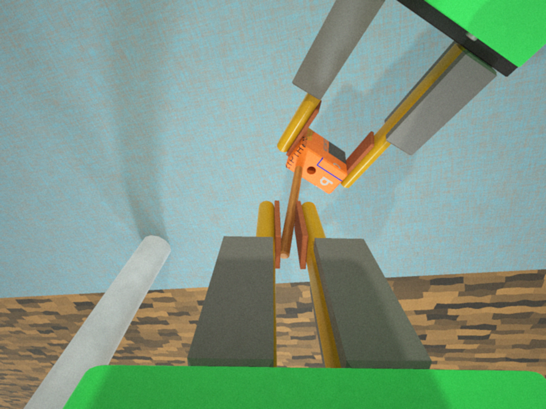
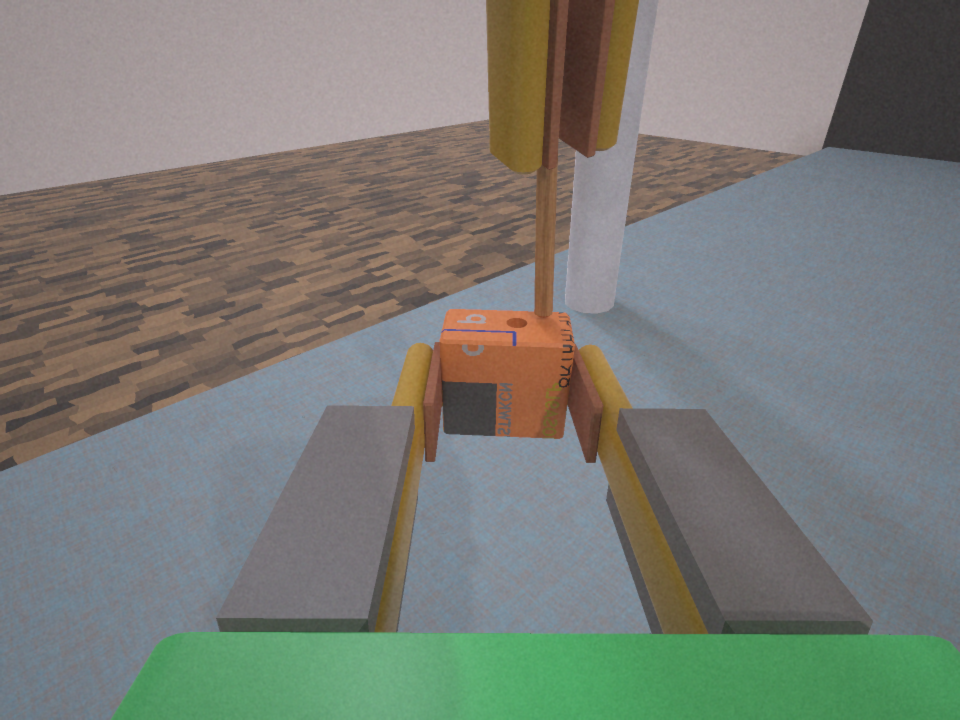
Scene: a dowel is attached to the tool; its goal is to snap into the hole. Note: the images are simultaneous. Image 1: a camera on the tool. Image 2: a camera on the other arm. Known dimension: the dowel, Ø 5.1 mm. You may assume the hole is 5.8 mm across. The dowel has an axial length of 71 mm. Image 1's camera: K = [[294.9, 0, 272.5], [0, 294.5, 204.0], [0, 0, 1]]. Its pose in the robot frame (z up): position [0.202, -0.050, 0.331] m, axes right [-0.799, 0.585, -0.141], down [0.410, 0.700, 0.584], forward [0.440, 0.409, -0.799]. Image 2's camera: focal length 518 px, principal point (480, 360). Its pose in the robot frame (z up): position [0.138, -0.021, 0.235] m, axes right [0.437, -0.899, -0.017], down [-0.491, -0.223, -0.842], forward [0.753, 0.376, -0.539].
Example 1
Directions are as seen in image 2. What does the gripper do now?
Tilt the dowel's rear end 3° right and 5° towards the camera, pivoting on its leading end. Move the dowel 7.2 mm left and 3.3 mm towards the camera. Then slide it straight in.
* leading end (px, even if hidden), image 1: (298, 168)
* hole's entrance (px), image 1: (311, 170)
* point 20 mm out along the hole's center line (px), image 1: (309, 186)
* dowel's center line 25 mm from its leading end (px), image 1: (294, 192)
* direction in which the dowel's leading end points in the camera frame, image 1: [0.16, -0.64, 0.75]
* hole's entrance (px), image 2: (516, 322)
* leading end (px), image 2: (543, 315)
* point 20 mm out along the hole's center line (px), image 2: (520, 254)
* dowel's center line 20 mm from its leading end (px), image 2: (545, 244)
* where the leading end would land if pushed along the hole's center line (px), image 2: (543, 318)
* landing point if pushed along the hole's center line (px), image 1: (299, 167)
